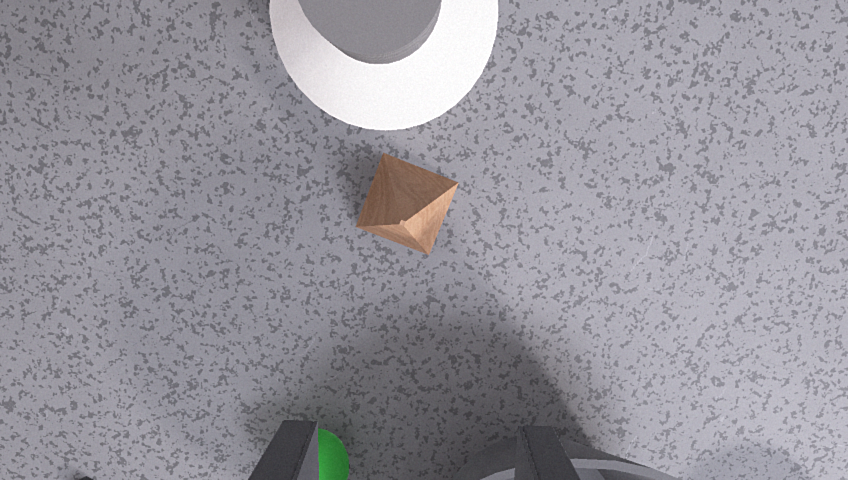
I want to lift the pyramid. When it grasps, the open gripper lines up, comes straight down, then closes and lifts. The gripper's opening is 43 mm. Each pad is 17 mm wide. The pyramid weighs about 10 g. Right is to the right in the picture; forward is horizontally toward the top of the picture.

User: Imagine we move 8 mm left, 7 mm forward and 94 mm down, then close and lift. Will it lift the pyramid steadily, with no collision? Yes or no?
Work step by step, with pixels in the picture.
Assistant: Open fingertips: (344, 289) and (453, 291)
Their height above the table: 27 mm
Way in: clear.
Between the pads: nothing. They close 14 mm to the side of it.
Answer: No
